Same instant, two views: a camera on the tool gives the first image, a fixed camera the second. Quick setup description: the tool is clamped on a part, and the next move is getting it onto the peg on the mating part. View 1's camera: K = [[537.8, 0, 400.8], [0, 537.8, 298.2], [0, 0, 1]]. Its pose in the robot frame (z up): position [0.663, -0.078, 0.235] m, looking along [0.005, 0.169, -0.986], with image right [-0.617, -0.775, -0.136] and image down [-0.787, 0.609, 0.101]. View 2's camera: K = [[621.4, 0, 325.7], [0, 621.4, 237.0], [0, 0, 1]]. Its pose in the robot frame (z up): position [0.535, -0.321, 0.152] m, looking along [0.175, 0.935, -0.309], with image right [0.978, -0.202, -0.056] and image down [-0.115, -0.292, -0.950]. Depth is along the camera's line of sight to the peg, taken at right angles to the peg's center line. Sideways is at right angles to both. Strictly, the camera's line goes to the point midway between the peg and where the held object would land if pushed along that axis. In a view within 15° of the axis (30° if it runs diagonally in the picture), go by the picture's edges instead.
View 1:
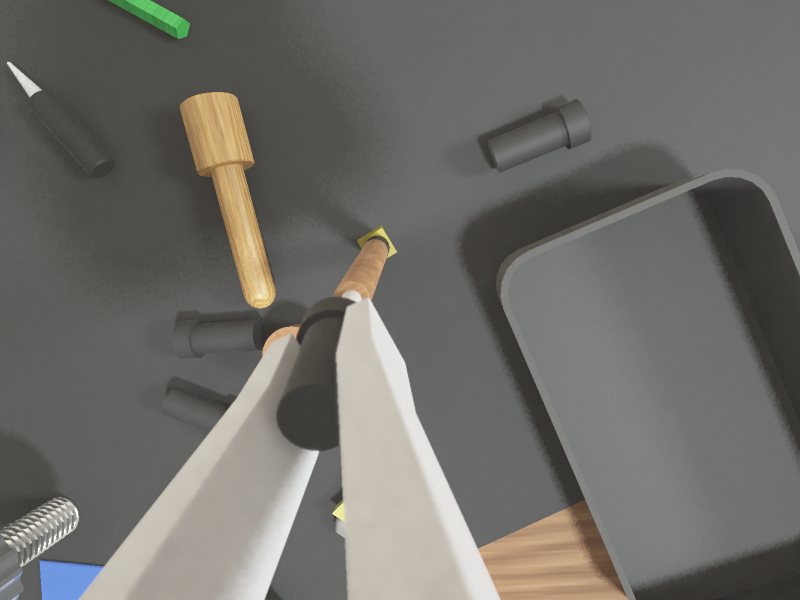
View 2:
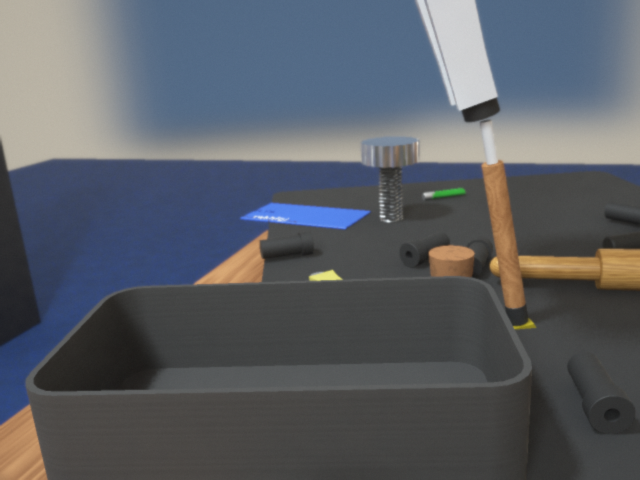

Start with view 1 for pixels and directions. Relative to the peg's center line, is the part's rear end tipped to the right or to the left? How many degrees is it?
Right, 5 deg

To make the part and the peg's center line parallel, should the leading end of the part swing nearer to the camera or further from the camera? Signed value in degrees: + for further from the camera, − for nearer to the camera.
+4

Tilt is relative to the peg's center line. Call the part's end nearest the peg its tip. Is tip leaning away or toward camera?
toward

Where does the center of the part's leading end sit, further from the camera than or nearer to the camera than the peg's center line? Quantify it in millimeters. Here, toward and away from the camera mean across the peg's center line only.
Further, 1.1 mm

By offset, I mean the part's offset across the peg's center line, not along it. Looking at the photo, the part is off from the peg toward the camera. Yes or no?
No
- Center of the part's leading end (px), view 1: (338, 329)
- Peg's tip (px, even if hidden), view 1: (340, 322)
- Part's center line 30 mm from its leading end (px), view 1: (321, 396)
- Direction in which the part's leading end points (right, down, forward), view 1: [-0.01, -0.36, 0.93]
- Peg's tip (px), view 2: (485, 121)
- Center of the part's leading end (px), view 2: (482, 116)
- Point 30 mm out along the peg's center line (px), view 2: (475, 57)
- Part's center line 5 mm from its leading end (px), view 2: (479, 106)
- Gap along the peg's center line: 2.6 mm
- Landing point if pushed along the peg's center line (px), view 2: (483, 121)
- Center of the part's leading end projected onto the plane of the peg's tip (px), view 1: (339, 326)
